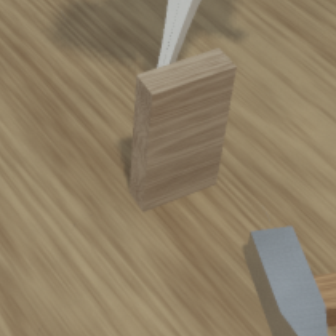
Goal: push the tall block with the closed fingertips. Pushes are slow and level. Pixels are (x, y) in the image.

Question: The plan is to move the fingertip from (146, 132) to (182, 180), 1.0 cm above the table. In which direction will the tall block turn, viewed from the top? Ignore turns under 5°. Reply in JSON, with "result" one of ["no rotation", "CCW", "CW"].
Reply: {"result": "CW"}
